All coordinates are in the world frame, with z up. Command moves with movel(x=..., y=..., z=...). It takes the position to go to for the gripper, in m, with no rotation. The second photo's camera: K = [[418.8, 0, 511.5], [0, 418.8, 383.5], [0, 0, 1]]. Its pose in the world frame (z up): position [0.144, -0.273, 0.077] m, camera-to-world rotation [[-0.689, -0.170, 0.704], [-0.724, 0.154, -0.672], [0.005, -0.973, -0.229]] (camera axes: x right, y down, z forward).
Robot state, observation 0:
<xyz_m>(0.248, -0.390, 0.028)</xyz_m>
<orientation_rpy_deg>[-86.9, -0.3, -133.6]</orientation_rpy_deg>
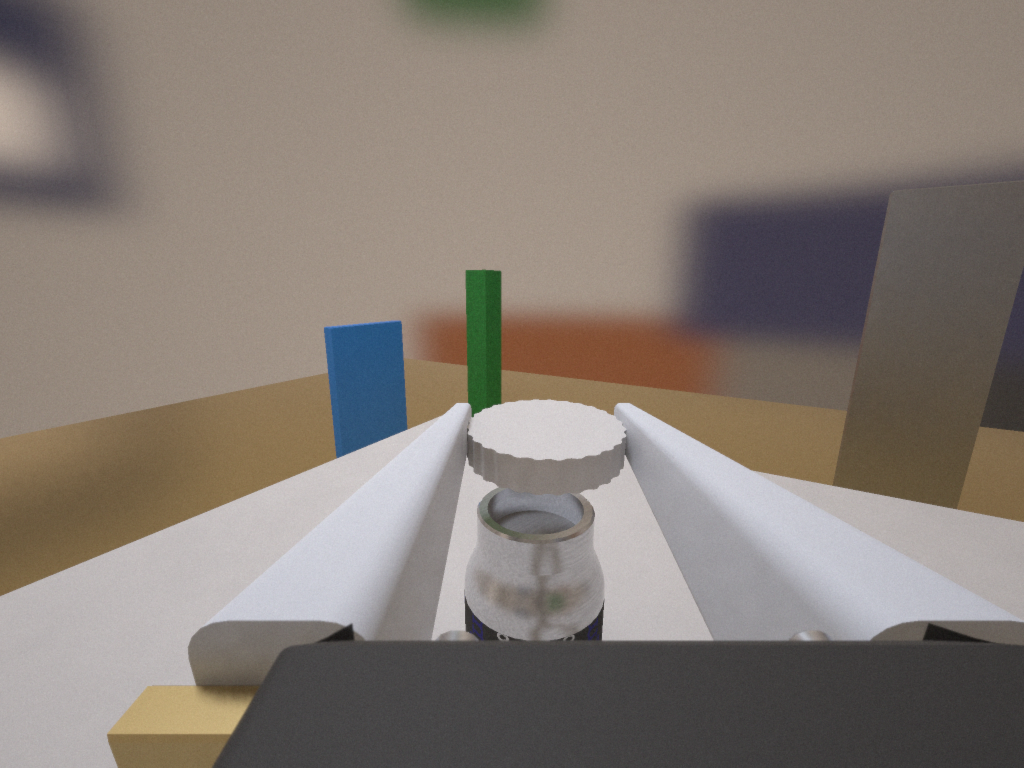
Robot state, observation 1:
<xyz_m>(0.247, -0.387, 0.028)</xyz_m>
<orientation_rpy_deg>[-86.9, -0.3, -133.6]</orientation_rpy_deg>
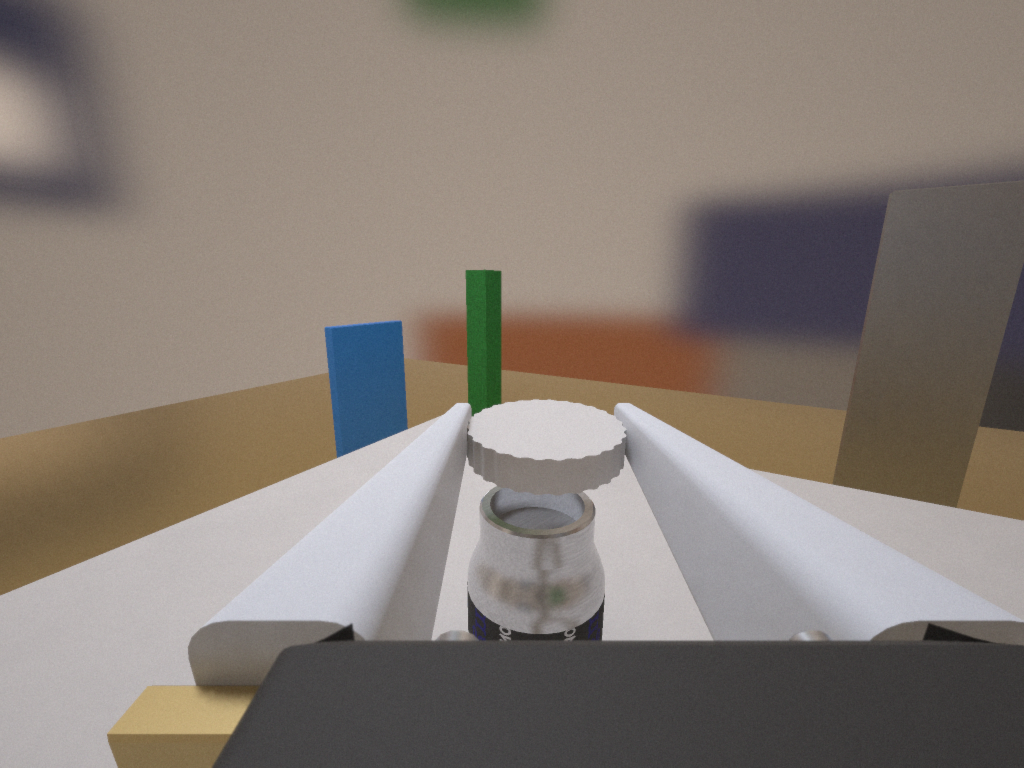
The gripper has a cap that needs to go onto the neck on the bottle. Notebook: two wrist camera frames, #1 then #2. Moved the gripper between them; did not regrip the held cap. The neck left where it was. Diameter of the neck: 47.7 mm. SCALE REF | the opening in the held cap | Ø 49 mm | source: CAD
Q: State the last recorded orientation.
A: [-86.9, -0.3, -133.6]
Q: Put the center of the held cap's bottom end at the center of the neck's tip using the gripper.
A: movel(x=0.261, y=-0.399, z=-0.001)
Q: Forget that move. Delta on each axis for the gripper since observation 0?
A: (-0.001, 0.003, 0.000)
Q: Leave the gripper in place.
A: movel(x=0.247, y=-0.387, z=0.028)
